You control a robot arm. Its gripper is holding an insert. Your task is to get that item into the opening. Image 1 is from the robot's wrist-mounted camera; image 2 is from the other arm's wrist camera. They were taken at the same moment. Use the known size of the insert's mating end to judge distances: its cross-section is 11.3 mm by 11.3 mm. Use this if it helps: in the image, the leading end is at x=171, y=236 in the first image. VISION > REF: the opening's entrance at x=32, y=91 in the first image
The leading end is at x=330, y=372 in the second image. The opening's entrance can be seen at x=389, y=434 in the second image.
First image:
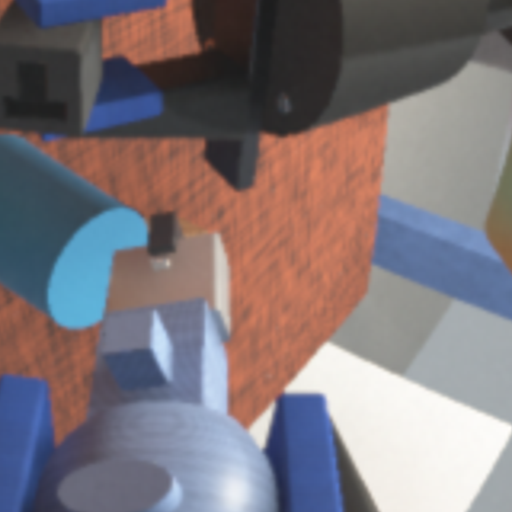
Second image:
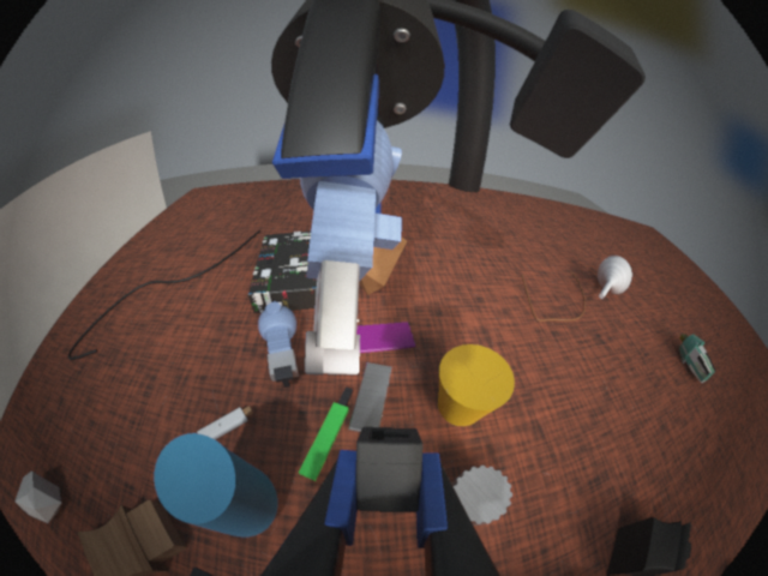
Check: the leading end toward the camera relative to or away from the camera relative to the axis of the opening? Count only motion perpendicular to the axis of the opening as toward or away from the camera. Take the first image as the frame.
Away
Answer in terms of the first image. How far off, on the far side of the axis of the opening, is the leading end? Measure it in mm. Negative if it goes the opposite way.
6.7
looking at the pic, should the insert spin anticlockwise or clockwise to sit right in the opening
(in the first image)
clockwise
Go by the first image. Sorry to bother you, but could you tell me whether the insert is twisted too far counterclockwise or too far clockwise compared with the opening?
Counterclockwise
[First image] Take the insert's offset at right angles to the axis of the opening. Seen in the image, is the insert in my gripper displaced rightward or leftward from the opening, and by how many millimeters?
Rightward, 30.4 mm
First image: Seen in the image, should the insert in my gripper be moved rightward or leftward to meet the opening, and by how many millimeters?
Leftward, 30.4 mm
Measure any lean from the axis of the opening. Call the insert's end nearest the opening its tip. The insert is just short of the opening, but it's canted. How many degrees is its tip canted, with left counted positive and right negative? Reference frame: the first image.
+2°
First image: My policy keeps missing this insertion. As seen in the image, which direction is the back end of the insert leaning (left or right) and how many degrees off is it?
Right, 2 degrees
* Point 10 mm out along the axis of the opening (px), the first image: x=19, y=120
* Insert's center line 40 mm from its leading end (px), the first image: x=159, y=435
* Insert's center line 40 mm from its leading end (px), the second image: x=342, y=203
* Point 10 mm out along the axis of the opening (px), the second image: x=390, y=404
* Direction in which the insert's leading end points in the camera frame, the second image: [-0.03, 0.98, -0.21]
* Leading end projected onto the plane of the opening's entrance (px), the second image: x=329, y=464
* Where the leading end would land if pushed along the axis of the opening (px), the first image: x=180, y=162
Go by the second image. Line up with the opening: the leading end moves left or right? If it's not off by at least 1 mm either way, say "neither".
Right
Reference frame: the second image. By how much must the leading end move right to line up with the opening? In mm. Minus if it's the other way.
15.5
